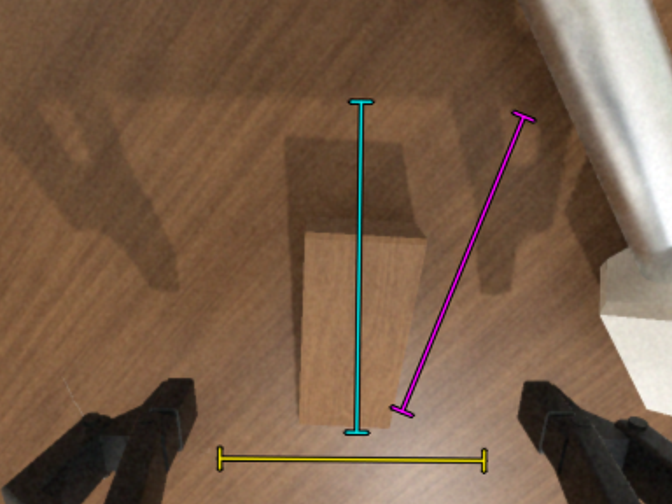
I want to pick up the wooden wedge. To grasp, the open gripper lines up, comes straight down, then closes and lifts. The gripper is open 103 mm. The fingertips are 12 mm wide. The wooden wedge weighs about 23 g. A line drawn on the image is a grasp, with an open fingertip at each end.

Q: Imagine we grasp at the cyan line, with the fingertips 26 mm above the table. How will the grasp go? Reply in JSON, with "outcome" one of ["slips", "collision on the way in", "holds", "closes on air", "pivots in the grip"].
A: {"outcome": "closes on air"}
